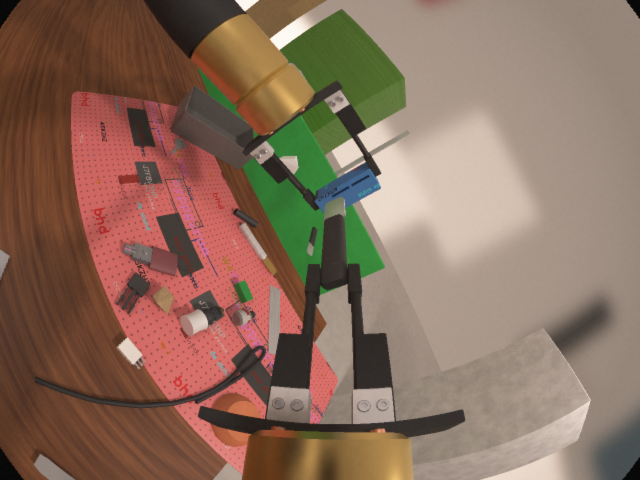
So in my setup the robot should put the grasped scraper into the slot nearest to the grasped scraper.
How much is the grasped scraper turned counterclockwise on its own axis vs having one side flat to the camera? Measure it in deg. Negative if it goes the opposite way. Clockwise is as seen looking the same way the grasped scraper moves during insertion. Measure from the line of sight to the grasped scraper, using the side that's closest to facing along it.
25
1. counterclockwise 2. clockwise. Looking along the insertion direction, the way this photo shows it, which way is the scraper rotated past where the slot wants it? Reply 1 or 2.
2
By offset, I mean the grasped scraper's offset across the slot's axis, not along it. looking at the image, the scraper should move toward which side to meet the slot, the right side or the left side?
the right side
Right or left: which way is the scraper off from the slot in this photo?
It's off to the left.
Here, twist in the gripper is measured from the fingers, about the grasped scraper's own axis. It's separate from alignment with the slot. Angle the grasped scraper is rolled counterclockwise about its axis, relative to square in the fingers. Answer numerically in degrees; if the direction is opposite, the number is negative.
23
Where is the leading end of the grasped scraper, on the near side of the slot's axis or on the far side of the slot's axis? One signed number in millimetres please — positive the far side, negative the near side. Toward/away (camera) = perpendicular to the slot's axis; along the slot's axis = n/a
1.8
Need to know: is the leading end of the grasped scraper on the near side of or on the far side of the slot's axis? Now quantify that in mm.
1.8 mm to the far side
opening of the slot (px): (340, 191)
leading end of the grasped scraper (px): (334, 199)
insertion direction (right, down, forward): [0.04, -0.59, 0.81]
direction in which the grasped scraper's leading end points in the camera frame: [0.04, -0.59, 0.81]
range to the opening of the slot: 25.9 cm
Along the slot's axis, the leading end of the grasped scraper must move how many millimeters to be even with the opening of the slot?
Can't tell exactly at this size: roughly 0 to 26 mm. A closer look would help.
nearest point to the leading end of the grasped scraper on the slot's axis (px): (340, 198)
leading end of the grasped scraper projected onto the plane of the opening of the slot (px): (334, 193)
